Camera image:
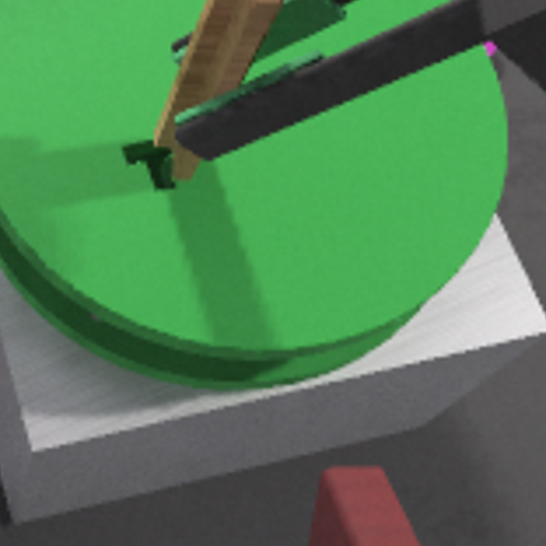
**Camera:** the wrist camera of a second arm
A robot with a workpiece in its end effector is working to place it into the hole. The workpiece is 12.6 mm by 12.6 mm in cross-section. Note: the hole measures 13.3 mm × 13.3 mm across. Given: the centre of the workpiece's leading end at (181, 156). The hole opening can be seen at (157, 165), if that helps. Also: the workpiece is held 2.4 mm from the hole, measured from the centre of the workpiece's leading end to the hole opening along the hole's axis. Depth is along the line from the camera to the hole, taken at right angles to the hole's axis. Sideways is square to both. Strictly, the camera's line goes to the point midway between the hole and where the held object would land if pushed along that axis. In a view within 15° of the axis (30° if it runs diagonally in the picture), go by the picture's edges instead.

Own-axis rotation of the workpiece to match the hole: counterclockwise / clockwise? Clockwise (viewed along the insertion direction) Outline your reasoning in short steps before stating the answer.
Across its lower end, its midline runs from (154, 154) to (209, 157)
Matched to the hole, that would run from (156, 161) to (207, 150)
So it's rolled about 17° clockwise
=> Counterclockwise
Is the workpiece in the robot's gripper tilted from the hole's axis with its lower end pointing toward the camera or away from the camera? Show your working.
If it were straight, the workpiece would be seen about 32° from end-on
It's seen about 29° from end-on
Its upper end leans 32 - 29 = 3° toward the camera, so its lower end points away from the camera
=> Away
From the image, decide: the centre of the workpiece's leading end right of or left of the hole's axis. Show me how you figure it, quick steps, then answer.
Lower end at (181, 156), hole at (157, 165)
Gap along the axis ≈ 2.4 mm
Pushed straight in, it lands at (180, 161)
Its miss has a component of 20.3 px right
Scale that way ≈ 4.32 px/mm
Offset = 20.3 / 4.32 = 4.7 mm
=> Right
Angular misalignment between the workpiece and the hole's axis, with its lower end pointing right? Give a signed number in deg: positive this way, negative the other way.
-2
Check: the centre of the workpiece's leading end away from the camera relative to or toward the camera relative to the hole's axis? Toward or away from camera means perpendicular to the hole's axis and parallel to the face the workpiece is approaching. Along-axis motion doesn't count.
Away
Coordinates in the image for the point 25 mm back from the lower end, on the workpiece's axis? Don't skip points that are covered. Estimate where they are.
(206, 102)
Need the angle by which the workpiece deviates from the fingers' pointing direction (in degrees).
40°
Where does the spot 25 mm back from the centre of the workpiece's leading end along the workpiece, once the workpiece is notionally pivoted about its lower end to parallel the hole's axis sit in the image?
(204, 97)
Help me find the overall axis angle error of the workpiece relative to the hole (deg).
3°
